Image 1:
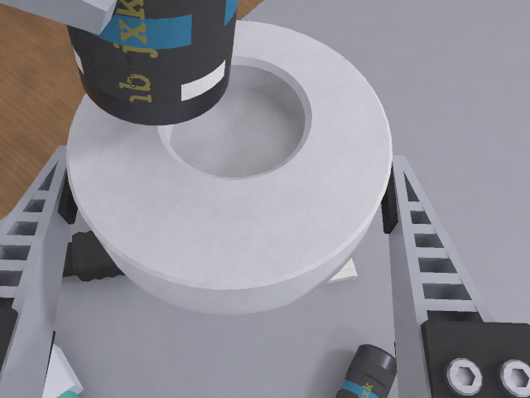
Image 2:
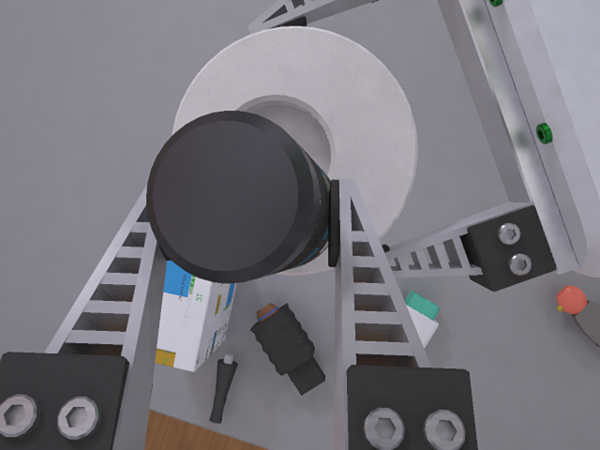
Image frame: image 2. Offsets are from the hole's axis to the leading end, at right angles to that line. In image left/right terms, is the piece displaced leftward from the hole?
No
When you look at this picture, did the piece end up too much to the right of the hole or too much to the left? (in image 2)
right
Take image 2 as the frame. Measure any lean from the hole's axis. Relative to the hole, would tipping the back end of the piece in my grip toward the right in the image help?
Yes
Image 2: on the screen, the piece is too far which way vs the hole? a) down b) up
a
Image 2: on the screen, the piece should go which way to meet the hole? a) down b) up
b
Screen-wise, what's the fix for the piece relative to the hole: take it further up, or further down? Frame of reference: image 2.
Take it further up on the screen.
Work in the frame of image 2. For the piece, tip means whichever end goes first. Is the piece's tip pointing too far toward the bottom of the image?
Yes
